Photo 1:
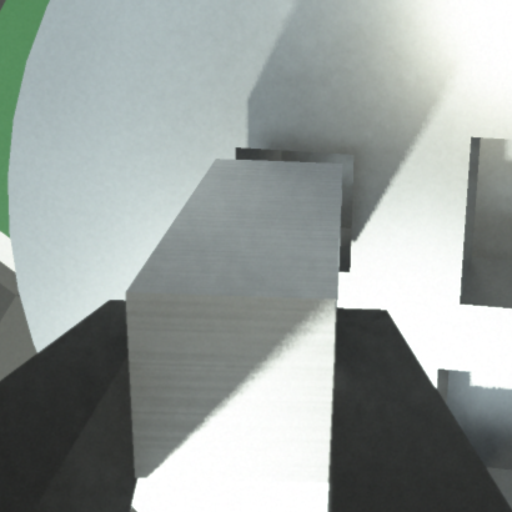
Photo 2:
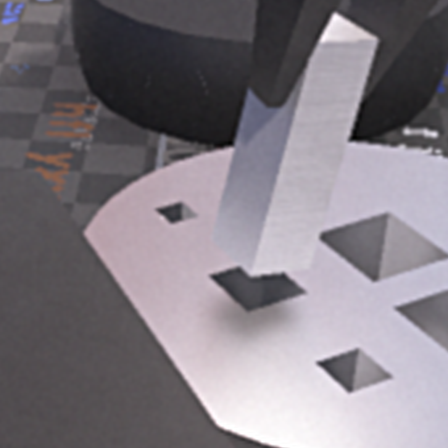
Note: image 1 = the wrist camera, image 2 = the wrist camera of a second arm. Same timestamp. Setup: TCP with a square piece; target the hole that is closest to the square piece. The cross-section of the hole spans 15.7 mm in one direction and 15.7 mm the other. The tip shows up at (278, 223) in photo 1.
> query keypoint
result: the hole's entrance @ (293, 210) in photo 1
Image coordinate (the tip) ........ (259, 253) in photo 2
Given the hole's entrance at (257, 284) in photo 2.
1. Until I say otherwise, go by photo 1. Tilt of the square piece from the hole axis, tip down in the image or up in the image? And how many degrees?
1 degree up
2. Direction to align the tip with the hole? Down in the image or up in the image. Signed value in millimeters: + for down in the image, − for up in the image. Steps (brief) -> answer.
Tip at (278, 223), hole at (293, 210)
Gap along the axis ≈ 7.9 mm
Pushed straight in, it lands at (293, 209)
Its miss has a component of 1.1 px up in the image
Scale that way ≈ 7.48 px/mm
Offset = 1.1 / 7.48 = 0.1 mm
Answer: 0.1
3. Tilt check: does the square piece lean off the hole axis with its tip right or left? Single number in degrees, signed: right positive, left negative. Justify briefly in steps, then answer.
Tip at (278, 223)
50 mm back along its center line: (235, 379)
If it were straight, that would be at (124, 361)
The difference has a component of 107.1 px right
At about 12.18 px/mm, that's 107.1 / 12.18 = 8.8 mm
Its rear end leans asin(8.8 / 50) = 10° that way, so its tip points left
Answer: -10
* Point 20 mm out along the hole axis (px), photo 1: (253, 247)
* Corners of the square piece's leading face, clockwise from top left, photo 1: (215, 158), (342, 163), (338, 284), (217, 280)
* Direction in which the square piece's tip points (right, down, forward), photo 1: [-0.02, -0.37, 0.93]
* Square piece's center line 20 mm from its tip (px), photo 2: (282, 171)
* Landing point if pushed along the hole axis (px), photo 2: (256, 283)
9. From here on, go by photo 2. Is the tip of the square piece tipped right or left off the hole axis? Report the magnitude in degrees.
9 degrees left
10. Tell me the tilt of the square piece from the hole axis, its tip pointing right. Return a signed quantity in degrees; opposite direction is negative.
-9
